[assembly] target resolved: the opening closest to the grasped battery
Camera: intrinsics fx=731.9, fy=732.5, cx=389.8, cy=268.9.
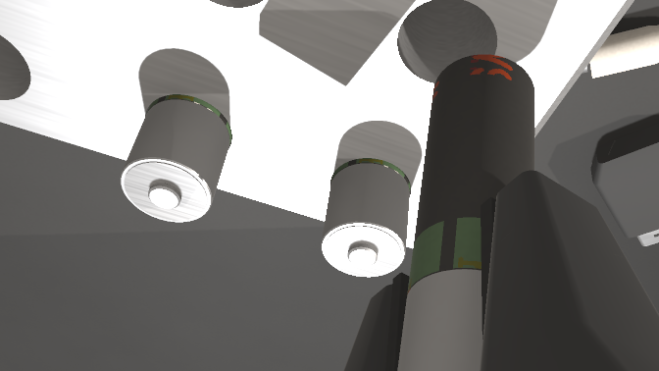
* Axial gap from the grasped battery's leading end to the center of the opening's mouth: 8.6 mm
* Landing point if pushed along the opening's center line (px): [482, 57]
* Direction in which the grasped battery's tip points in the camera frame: [0.12, -0.81, 0.58]

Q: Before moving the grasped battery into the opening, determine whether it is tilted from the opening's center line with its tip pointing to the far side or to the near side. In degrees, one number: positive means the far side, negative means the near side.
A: -3
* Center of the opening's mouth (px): [446, 43]

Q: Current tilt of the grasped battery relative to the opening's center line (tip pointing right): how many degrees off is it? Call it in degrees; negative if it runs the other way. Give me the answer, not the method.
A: +3

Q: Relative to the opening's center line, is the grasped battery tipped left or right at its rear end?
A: Left
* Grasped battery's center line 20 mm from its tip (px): [476, 200]

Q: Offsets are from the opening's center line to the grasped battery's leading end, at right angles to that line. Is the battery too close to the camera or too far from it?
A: Too far
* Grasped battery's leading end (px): [483, 93]
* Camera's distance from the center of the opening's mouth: 11.3 cm
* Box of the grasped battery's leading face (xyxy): [433, 52, 534, 131]
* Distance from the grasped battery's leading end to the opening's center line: 5.9 mm
